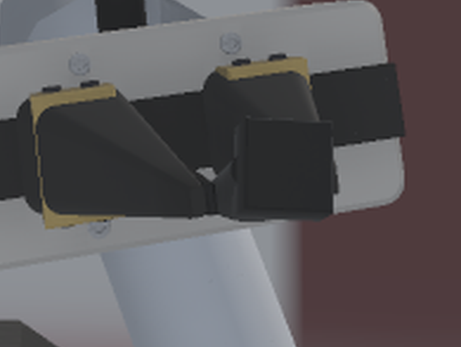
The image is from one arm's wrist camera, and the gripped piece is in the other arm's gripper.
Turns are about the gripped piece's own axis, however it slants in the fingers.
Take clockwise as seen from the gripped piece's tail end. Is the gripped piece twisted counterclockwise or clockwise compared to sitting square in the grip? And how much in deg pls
11 degrees counterclockwise

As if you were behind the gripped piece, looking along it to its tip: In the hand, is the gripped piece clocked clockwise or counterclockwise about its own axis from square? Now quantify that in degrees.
11 degrees counterclockwise

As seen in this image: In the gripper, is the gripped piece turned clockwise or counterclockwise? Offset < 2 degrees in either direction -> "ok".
clockwise

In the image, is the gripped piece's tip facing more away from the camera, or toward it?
toward
